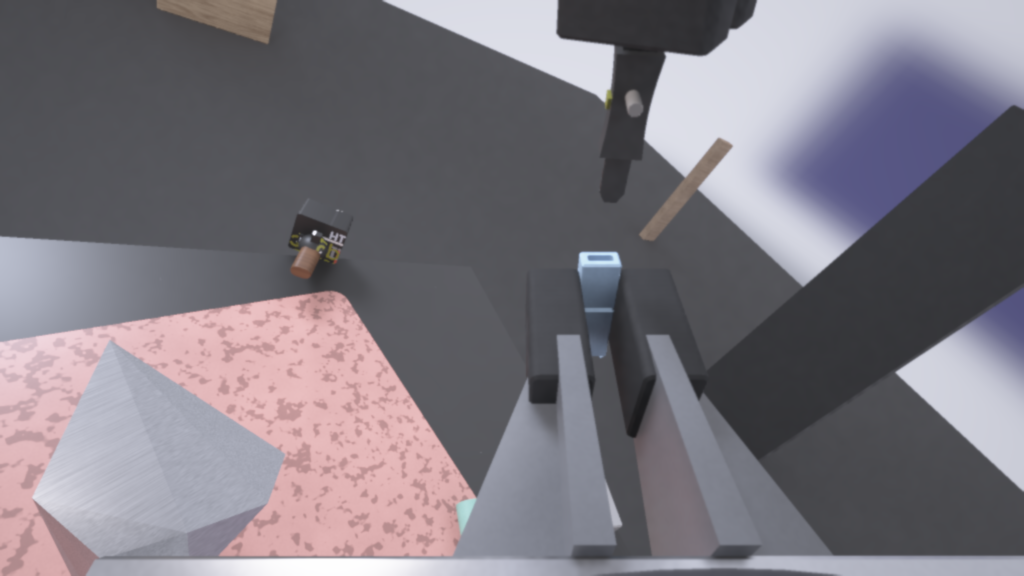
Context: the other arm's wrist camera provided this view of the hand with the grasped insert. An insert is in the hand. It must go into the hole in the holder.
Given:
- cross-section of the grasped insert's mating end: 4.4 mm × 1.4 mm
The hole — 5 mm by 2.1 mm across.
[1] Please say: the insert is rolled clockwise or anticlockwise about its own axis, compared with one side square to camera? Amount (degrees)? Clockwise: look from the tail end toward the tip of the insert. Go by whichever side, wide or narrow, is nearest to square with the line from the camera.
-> 9° anticlockwise

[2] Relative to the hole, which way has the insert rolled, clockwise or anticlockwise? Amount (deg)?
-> 5° clockwise

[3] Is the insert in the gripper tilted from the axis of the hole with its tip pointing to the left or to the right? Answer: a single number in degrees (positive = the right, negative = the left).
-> -3

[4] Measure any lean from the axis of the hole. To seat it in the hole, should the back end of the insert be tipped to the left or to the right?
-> left

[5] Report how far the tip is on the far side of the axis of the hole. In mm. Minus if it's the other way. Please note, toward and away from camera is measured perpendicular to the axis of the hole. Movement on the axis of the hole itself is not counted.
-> +2

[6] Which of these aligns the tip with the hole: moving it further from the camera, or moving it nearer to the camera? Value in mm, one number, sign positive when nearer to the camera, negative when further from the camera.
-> +2

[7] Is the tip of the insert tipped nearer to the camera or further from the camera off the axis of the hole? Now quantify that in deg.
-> 4° further
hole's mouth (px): (600, 258)
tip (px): (609, 201)
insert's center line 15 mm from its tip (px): (625, 121)
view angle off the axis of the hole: 55°
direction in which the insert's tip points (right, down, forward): [-0.03, 0.72, 0.69]
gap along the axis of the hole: 11 mm
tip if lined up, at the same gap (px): (607, 207)
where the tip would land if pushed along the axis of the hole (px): (602, 252)
